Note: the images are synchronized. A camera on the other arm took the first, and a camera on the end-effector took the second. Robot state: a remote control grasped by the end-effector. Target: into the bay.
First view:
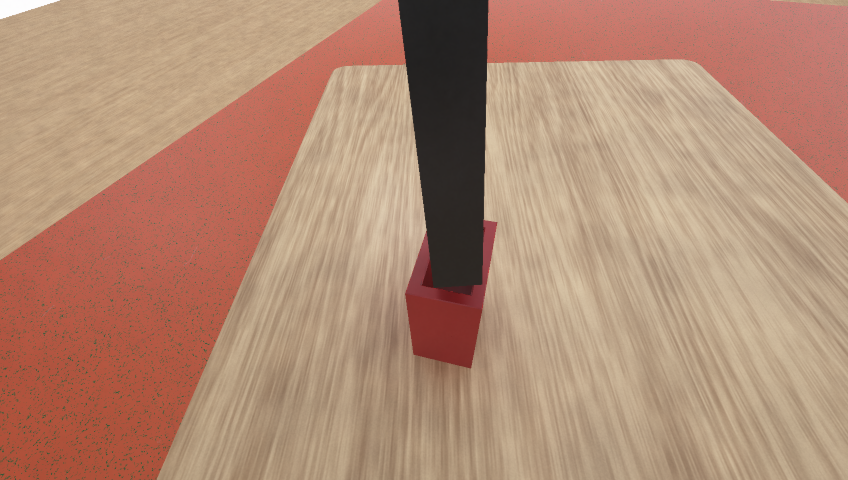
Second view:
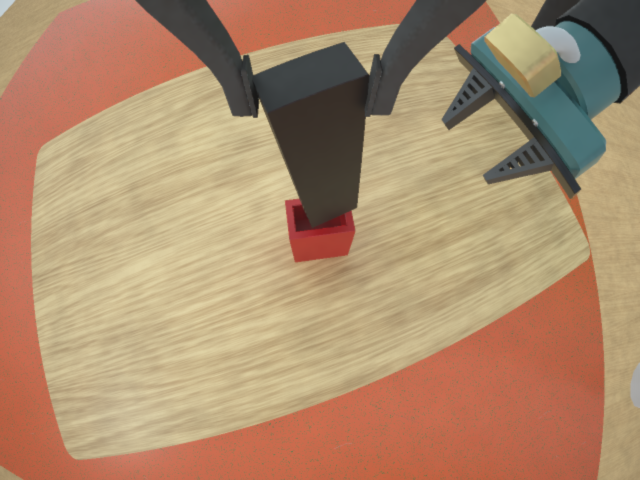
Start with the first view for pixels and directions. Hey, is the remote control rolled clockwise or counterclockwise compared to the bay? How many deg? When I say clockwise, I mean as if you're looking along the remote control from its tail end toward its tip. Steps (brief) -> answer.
Across its tip, its midline runs from (432, 255) to (476, 252)
Matched to the bay, that would run from (433, 251) to (476, 256)
So it's rolled about 15° counterclockwise
Final answer: Counterclockwise, 15°
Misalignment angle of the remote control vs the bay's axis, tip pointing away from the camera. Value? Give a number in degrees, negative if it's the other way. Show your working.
Tip at (454, 253)
50 mm back along its center line: (448, 141)
If it were straight, that would be at (460, 151)
The difference has a component of 11.0 px farther from the camera
At about 1.93 px/mm, that's 11.0 / 1.93 = 5.7 mm
Its tail end leans asin(5.7 / 50) = 7° that way, so its tip points closer to the camera
Final answer: -7
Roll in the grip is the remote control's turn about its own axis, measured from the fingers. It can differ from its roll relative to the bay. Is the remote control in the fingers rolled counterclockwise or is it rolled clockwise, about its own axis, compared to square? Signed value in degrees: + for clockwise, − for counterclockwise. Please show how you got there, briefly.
Across its tip, its midline runs from (432, 255) to (476, 252)
Square in the fingers, that would run from (434, 249) to (476, 258)
So it's rolled about 23° counterclockwise
Final answer: -23
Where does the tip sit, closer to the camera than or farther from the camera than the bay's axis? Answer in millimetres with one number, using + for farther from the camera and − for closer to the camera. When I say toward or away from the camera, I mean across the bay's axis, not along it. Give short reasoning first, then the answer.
The first view: tip at (454, 253), bay at (454, 254)
The second view: tip at (329, 206), bay at (319, 215)
Let g be the gap along the axis, d the offset away from the first view's camera, and s the offset to the right in the first view
s ≈ -0.1 mm
In the first view it looks 0.3 mm out along the axis: 0.61 g + 0.79 d = 0.3
In the second view it looks 7.0 mm across the axis (right is positive): -0.95 d - 0.31 s = 7.0
Solving: g = 10.0 mm, d = -7.3 mm
Final answer: -7.3
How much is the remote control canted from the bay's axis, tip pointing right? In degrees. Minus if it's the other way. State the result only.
4
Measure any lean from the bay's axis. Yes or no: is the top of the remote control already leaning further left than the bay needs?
yes
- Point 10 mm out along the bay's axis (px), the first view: (455, 240)
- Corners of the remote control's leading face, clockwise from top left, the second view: (302, 205), (346, 186), (357, 208), (312, 228)
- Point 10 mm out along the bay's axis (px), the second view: (319, 209)
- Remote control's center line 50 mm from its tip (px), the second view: (325, 179)
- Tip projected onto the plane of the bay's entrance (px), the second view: (329, 212)
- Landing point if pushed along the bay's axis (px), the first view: (453, 268)
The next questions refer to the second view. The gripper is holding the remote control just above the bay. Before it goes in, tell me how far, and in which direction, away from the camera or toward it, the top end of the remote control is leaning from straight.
7 degrees, toward the camera
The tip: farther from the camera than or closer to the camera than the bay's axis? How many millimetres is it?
Farther, 2.5 mm
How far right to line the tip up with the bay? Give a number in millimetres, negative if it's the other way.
-6.9
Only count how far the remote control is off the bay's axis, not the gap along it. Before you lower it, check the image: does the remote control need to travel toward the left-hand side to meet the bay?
Yes
